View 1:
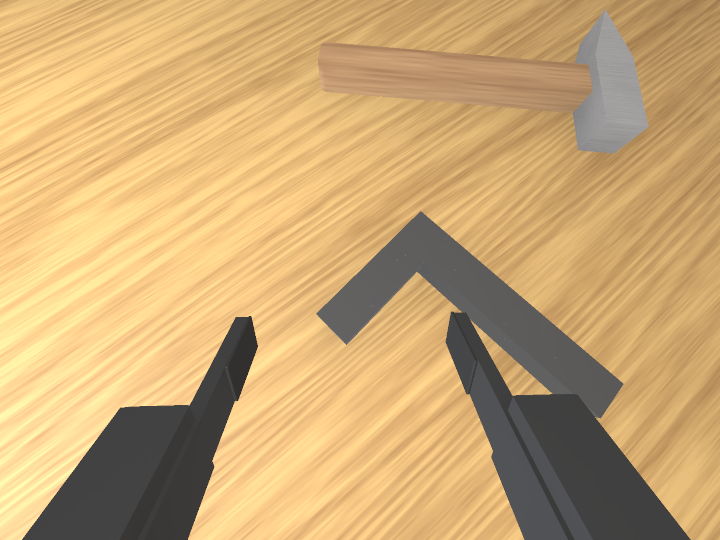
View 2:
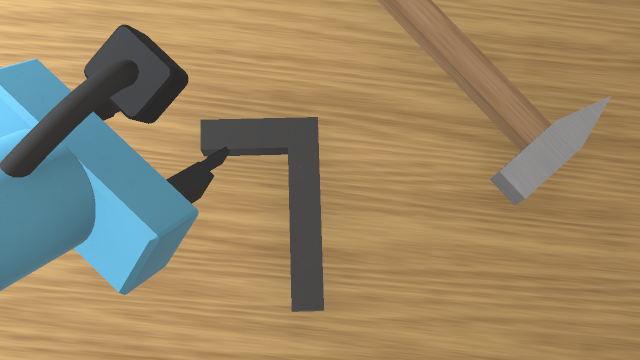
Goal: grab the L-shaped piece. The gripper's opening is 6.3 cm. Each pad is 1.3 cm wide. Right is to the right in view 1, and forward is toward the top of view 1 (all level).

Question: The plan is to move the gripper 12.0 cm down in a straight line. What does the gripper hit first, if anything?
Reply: The table
